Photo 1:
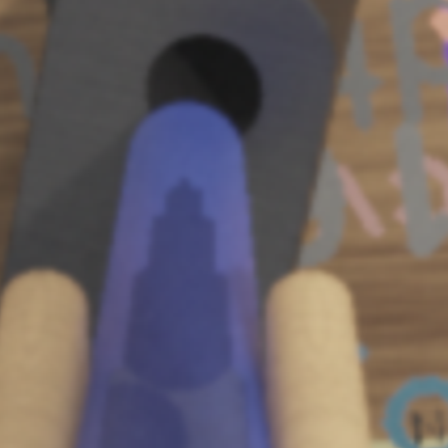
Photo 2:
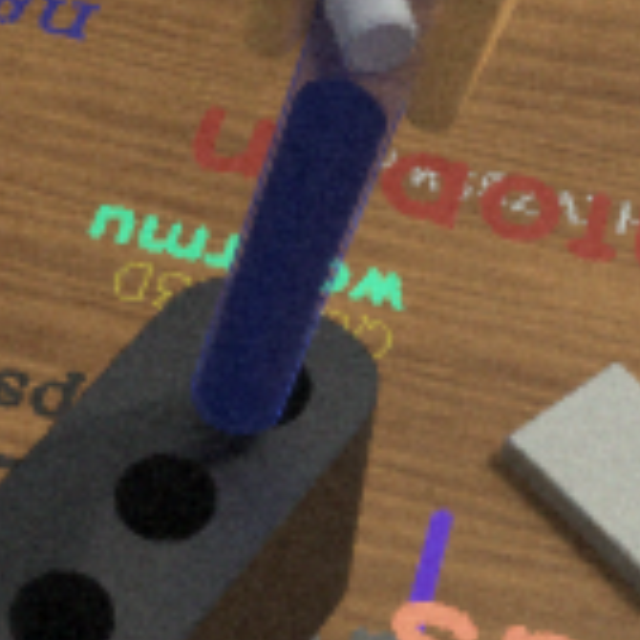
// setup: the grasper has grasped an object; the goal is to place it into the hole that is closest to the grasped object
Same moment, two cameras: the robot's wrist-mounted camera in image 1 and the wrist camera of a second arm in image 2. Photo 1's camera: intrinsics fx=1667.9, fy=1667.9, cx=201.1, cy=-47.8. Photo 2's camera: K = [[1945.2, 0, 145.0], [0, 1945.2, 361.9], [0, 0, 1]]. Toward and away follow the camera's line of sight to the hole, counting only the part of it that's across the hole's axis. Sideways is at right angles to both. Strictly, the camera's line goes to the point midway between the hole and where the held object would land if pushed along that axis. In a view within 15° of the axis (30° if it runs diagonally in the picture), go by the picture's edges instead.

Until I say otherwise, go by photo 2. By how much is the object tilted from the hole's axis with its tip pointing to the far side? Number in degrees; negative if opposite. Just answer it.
-1.6
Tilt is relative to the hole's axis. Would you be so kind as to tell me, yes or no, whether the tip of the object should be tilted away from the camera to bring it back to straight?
Yes
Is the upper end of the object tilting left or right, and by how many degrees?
Right, 10.2 degrees
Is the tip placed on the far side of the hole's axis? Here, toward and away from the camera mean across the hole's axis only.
no
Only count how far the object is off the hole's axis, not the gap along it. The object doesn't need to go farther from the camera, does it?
Yes, it does.
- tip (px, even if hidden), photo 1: (185, 157)
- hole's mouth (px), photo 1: (203, 91)
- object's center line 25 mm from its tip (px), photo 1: (183, 211)
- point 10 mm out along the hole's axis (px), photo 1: (191, 115)
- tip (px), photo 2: (235, 399)
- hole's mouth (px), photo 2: (262, 386)
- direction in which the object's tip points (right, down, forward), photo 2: [-0.17, 0.58, 0.80]
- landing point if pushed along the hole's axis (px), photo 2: (234, 418)
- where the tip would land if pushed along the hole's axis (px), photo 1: (192, 144)
